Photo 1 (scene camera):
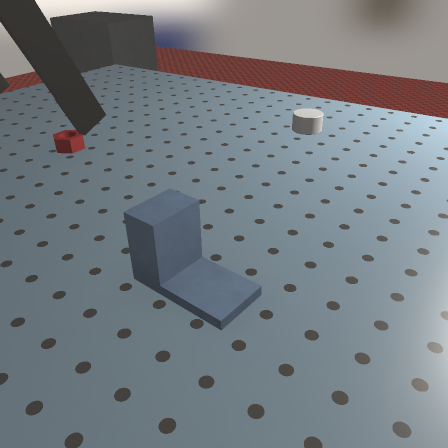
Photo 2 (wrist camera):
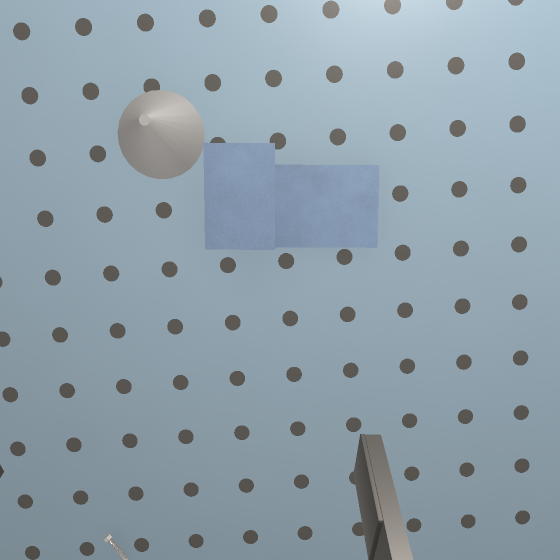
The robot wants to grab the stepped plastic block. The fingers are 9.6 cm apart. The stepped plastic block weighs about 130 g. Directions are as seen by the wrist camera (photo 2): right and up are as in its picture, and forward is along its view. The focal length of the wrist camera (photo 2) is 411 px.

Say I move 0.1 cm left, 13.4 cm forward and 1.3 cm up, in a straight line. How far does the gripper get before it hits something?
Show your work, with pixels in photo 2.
Path of the gripper's tip: [176, 452] to [231, 335]
Height above the table: 16.4 cm to 3.0 cm
Nothing is in the way.
Answer: All the way
